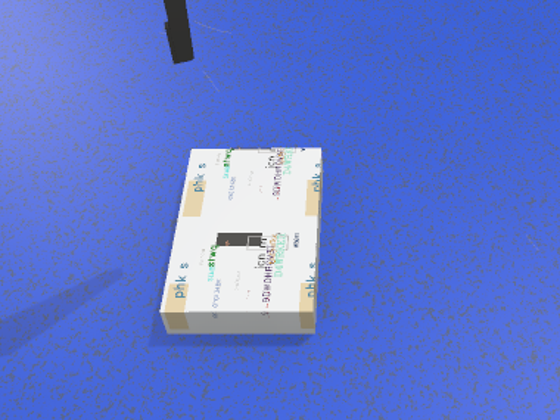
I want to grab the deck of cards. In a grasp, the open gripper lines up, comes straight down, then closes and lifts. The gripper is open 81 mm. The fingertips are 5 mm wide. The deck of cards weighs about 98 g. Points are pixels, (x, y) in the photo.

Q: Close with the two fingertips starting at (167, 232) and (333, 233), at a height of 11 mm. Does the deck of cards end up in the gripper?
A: Yes
